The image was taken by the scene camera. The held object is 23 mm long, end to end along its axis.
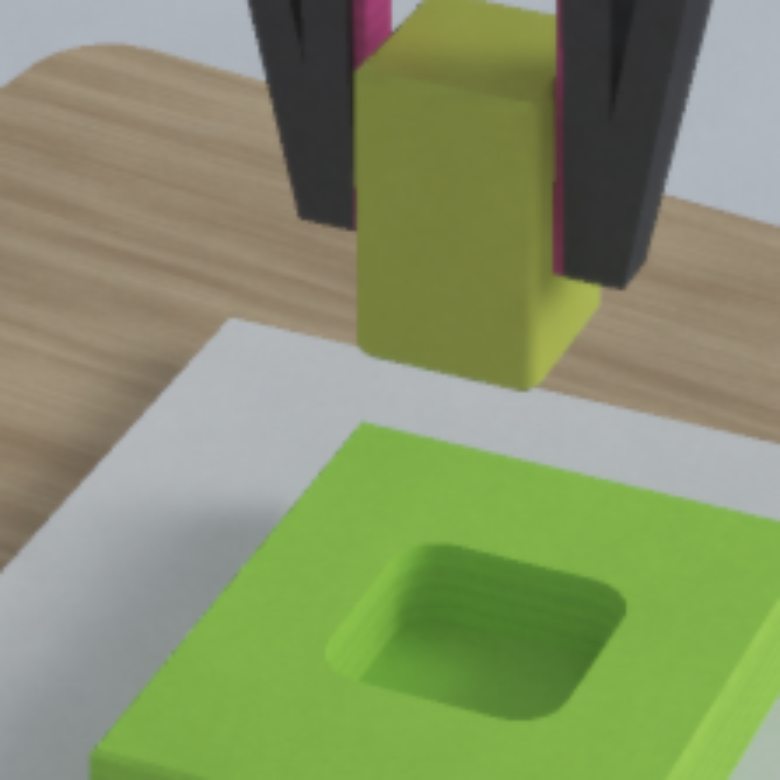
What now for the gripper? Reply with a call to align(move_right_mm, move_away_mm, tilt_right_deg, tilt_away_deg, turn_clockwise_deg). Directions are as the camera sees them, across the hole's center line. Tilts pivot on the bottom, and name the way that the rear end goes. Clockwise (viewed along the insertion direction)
align(0.0, 0.0, 0, 0, 0)
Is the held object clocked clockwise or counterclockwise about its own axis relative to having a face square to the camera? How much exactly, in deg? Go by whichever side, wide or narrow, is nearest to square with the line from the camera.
Clockwise, 22°
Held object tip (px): (479, 331)
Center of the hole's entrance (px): (476, 629)
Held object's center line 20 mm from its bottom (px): (481, 87)
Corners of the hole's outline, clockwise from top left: (410, 533), (642, 591), (547, 731), (307, 668)
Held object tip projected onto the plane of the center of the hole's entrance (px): (476, 629)
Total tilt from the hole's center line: 0°
